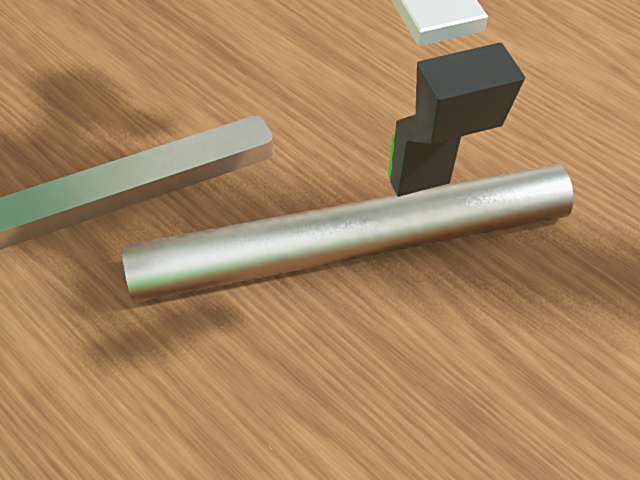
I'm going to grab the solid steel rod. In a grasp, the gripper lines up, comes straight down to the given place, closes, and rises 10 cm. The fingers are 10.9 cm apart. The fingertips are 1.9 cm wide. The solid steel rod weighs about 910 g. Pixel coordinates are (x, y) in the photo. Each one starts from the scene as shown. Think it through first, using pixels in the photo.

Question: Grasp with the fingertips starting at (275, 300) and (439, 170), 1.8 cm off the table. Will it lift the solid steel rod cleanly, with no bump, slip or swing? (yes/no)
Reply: Way in: clear.
The fingers overlap it by 0.8 cm from their tips.
They meet a corner or a slope.
That's too steep for friction to hold.
Answer: no

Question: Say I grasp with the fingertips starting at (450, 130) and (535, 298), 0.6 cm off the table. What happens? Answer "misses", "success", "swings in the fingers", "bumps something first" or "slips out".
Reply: Way in: clear.
The fingers overlap it by 2.0 cm from their tips.
Width at the pads: 2.6 cm
Once gripped, the pads press on it head-on.
Weight: about 910 g
Center of mass: (352, 231), 7.1 cm horizontally from the middle of where it's gripped
That's more twist than the pads can resist.
Answer: swings in the fingers
